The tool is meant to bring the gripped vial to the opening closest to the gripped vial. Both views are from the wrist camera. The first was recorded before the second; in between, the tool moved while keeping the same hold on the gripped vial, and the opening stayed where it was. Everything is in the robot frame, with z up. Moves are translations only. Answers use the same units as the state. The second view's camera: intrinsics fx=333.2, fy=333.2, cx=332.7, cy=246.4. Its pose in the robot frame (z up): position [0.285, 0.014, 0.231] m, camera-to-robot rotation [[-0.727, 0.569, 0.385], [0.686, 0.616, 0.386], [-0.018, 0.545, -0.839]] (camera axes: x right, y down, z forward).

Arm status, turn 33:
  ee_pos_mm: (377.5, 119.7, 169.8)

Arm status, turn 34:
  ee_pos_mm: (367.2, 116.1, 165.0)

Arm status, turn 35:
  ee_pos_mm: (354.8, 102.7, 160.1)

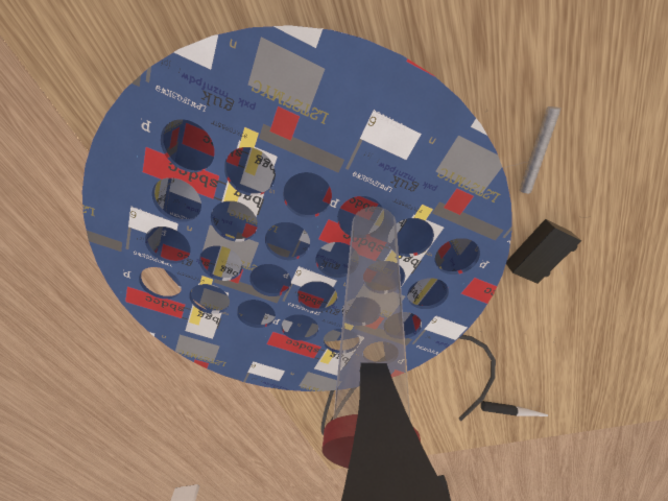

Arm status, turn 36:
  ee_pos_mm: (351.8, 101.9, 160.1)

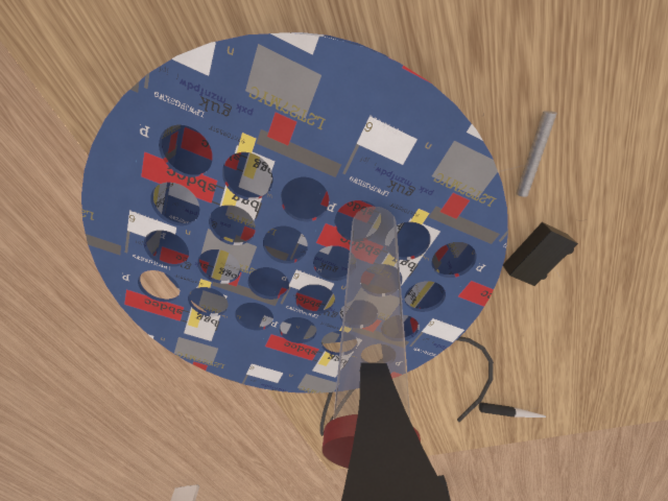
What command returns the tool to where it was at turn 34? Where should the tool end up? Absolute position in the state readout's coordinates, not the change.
(367.2, 116.1, 165.0)
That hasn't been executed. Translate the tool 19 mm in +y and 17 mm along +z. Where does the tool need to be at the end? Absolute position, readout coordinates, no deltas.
(351.8, 120.9, 177.1)
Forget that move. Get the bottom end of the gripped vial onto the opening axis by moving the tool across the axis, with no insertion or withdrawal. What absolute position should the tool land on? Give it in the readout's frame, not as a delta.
(358.3, 95.3, 160.1)
